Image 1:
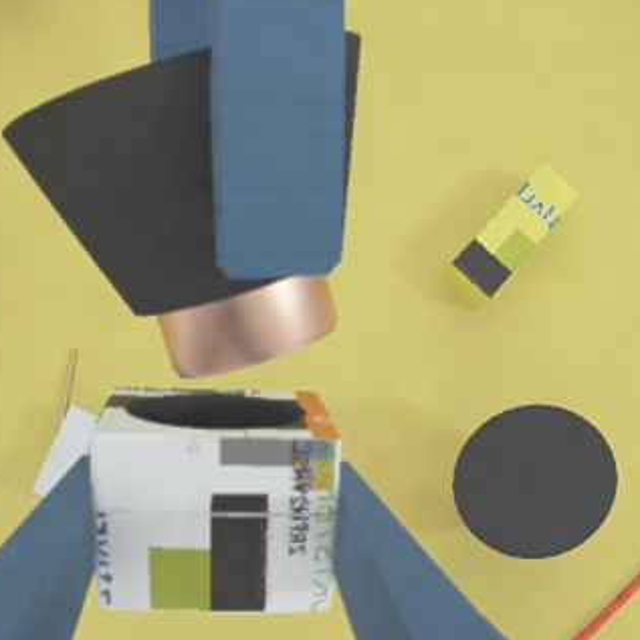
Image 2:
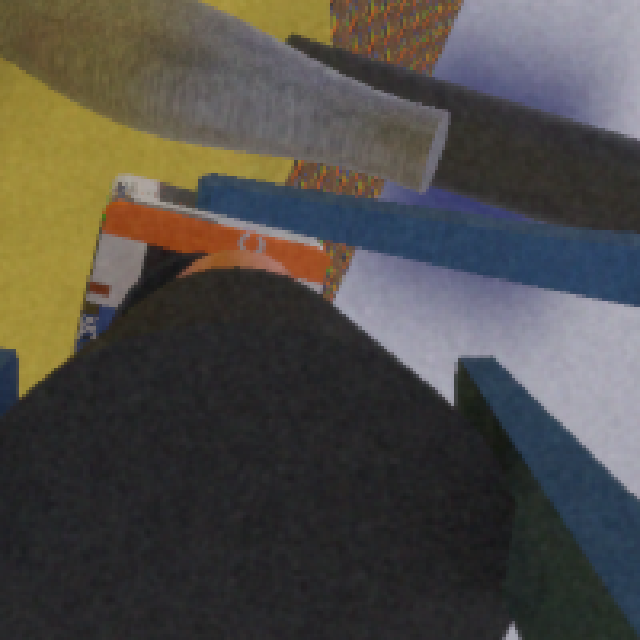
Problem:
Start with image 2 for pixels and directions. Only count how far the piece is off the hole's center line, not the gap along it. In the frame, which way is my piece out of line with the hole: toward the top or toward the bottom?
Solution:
top
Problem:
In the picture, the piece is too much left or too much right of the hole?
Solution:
Too much right
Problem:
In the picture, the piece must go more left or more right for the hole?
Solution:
More left
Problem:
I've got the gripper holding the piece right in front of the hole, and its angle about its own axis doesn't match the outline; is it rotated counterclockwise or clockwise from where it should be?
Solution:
It's rotated 14° counterclockwise from where it should be.
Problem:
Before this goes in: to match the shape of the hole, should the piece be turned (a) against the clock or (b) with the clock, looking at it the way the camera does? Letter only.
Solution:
b
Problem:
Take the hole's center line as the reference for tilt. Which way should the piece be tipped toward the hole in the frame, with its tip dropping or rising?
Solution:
dropping
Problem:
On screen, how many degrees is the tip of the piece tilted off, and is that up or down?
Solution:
17°, up
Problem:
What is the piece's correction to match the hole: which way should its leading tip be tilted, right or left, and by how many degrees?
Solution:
Left, 4 degrees
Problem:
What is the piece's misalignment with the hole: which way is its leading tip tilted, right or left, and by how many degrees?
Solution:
Right, 4 degrees
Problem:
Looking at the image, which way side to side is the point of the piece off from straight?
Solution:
Right
